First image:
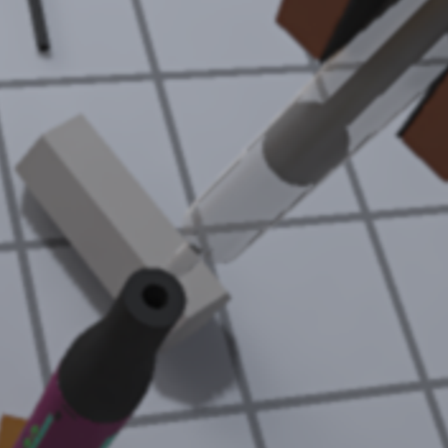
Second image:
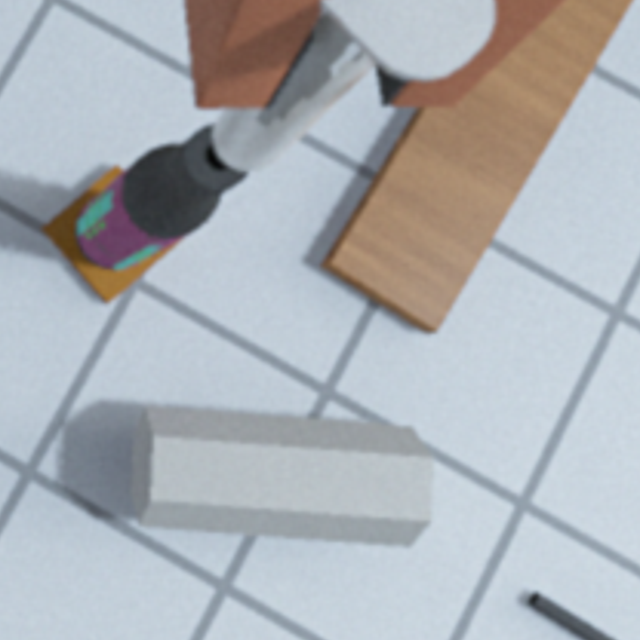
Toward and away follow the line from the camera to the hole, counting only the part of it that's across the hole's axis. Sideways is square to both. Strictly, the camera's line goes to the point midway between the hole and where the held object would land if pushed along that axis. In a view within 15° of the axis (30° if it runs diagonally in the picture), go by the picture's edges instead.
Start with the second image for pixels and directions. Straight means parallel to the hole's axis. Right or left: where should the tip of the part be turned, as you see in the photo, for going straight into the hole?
left

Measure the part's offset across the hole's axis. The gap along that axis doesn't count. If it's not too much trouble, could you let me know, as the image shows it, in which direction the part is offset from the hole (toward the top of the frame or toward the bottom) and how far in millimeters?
Toward the bottom of the frame, 1.4 mm

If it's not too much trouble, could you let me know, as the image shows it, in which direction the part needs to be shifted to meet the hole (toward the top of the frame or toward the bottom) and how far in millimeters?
Toward the top of the frame, 1.4 mm

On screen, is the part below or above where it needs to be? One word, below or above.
below
